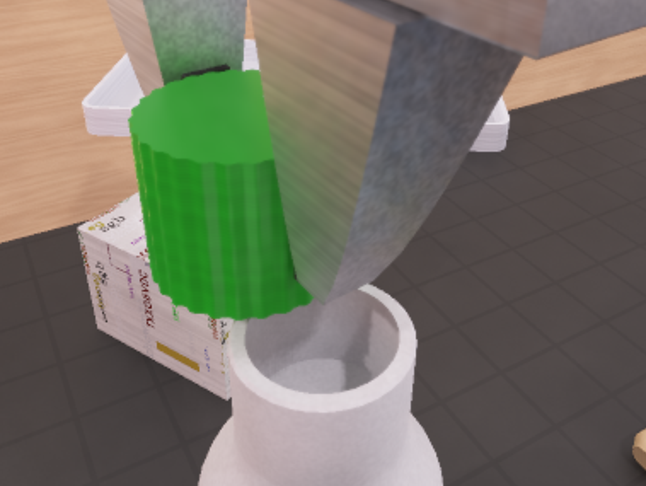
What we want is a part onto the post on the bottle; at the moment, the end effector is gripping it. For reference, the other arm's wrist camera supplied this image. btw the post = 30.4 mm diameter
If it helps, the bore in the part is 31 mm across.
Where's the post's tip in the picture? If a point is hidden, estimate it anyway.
(322, 333)

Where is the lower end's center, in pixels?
(250, 253)

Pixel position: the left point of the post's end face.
(231, 338)

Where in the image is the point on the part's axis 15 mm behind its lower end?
(246, 183)

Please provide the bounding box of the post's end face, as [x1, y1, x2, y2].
[231, 275, 412, 405]

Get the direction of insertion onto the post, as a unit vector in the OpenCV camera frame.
[-0.03, 0.87, 0.49]

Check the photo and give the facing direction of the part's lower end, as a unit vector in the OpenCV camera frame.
[-0.03, 0.87, 0.49]

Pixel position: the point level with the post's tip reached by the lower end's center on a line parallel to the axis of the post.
(250, 258)

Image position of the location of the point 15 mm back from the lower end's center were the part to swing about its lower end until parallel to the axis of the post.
(246, 183)

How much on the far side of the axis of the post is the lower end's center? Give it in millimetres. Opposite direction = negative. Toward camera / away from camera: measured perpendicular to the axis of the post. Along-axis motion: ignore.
20.4

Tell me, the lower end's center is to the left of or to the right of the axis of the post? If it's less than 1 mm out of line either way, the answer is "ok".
Left

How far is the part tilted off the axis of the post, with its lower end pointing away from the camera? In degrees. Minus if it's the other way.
0

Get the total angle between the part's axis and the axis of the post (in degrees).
0
